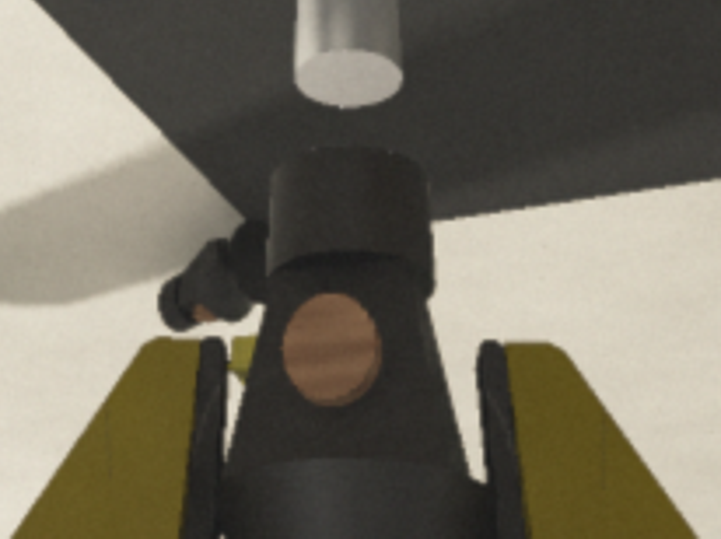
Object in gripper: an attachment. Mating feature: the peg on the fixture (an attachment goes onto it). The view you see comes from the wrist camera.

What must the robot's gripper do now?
It's lined up and straight, so push it straight on.
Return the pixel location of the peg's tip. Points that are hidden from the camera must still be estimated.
[348, 78]
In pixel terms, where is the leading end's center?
[349, 181]
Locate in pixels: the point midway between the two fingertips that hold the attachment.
[351, 349]
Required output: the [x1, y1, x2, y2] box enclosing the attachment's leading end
[271, 143, 428, 216]
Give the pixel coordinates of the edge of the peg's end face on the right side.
[401, 79]
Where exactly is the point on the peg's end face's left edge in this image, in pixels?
[295, 78]
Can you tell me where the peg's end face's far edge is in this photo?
[348, 106]
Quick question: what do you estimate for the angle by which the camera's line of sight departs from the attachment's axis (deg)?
65°
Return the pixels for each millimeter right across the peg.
9.4
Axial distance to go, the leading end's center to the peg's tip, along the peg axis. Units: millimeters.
11.0 mm
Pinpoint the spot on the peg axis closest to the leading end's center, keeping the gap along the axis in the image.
[349, 181]
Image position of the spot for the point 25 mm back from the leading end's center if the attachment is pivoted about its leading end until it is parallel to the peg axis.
[354, 488]
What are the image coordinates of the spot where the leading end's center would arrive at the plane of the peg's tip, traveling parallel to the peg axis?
[348, 78]
